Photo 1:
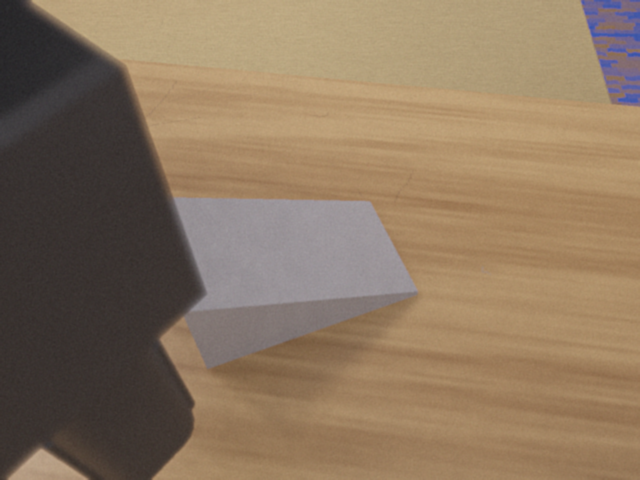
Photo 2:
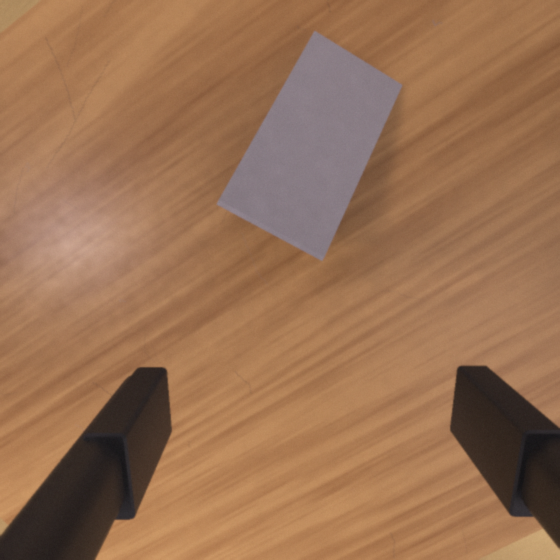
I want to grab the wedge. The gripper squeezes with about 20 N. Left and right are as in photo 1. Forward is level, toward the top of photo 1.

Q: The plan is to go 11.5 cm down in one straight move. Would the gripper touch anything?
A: Yes
